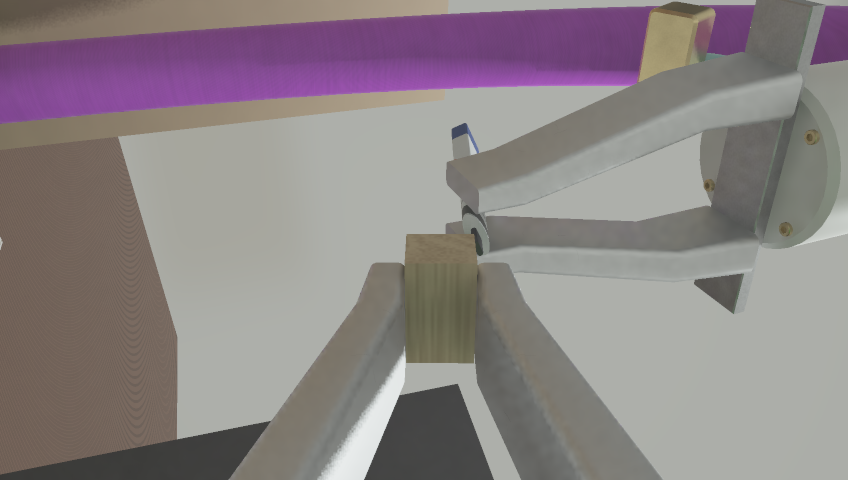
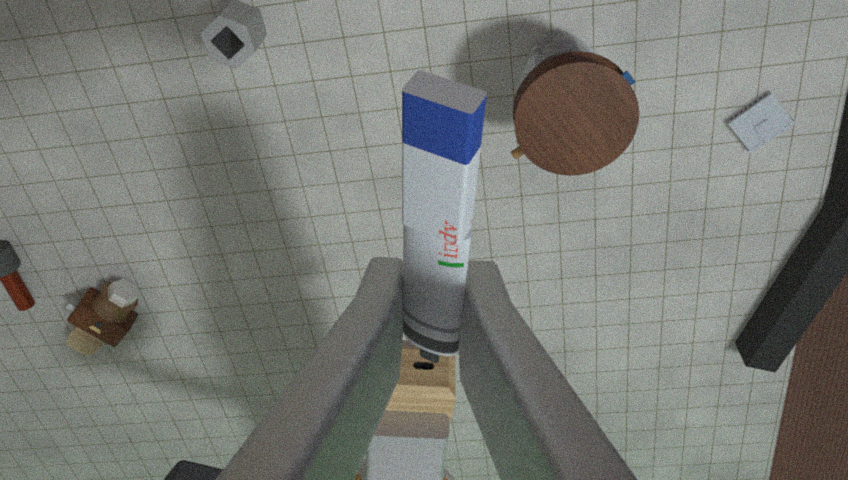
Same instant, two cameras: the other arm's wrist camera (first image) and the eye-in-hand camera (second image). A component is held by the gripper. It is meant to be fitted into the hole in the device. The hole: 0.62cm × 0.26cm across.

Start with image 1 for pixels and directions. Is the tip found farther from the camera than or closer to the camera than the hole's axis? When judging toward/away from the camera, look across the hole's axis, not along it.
Farther
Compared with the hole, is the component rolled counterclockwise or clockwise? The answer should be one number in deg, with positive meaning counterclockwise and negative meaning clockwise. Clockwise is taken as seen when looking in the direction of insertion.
-25
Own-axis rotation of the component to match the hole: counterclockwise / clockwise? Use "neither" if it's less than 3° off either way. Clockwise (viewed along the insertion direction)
Counterclockwise
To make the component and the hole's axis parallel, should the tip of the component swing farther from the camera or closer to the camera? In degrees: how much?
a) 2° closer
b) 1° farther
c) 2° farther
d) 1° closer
a
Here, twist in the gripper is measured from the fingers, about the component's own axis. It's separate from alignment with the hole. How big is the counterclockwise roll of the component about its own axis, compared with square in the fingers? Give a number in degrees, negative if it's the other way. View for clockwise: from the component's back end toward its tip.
-25
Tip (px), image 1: [477, 248]
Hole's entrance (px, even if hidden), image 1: [437, 293]
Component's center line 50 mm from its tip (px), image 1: [469, 175]
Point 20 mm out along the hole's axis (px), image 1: [436, 255]
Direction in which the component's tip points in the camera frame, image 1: [-0.01, 0.49, -0.87]
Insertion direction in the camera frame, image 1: [-0.01, 0.46, -0.89]
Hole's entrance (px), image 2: [423, 365]
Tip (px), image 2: [429, 357]
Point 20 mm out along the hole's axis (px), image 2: [428, 327]
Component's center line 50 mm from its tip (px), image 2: [436, 226]
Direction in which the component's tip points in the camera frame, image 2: [-0.02, 0.65, 0.76]
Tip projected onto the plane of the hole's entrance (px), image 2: [423, 403]
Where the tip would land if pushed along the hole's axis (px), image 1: [483, 294]
